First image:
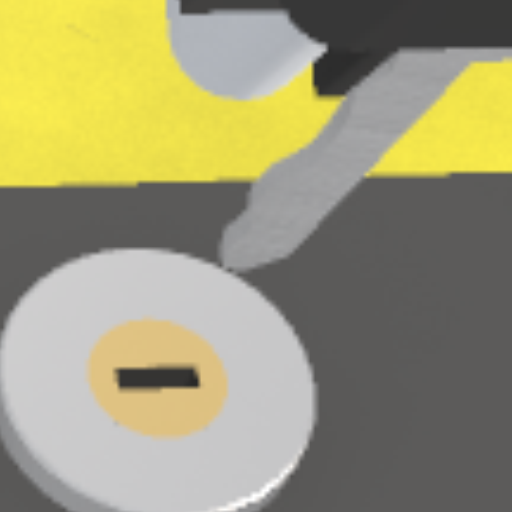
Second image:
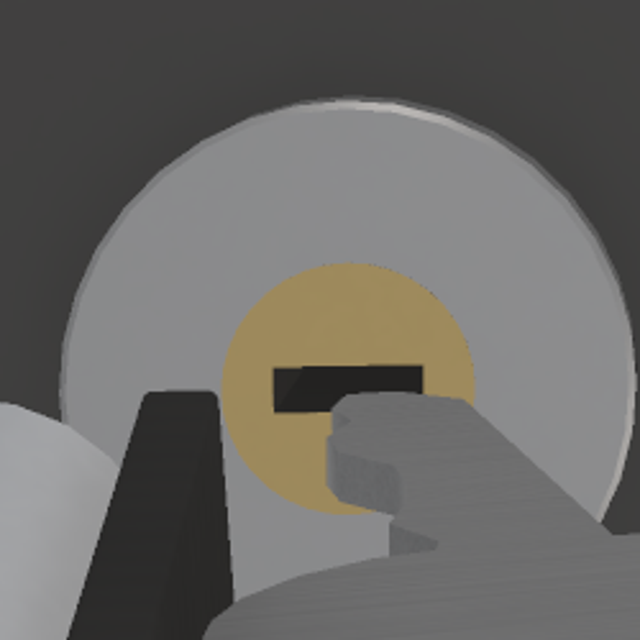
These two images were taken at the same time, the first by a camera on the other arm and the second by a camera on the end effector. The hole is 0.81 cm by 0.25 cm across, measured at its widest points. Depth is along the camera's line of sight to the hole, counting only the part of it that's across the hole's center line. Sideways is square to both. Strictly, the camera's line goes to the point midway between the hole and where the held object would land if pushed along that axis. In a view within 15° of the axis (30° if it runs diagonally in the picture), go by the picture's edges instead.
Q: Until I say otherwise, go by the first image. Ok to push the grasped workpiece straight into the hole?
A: No. Tilt the grasped workpiece's tail end 13° left and 7° closer to the camera, pivoting on its tip. Shift the grasped workpiece 1 mm left and 3 mm closer to the camera. Then push it straight in.
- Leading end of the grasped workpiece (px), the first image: (232, 260)
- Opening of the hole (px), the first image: (157, 378)
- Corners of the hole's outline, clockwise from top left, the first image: (114, 368), (196, 365), (200, 387), (118, 390)
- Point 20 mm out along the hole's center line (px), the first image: (214, 257)
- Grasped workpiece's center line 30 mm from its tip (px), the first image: (422, 54)
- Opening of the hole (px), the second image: (348, 388)
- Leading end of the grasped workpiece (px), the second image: (371, 414)
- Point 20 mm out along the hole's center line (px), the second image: (304, 468)
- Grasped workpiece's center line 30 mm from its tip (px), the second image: (510, 574)
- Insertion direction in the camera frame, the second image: [-0.05, 0.00, 1.00]
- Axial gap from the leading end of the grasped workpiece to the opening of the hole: 17 mm
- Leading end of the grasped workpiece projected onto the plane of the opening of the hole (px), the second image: (400, 354)
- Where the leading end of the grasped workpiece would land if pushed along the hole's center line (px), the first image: (182, 361)
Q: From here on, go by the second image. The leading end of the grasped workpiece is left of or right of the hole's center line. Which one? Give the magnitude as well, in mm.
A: Right, 3 mm
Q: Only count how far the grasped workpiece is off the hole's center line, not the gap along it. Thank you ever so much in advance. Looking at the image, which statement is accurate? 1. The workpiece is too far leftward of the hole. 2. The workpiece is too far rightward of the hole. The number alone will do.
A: 2
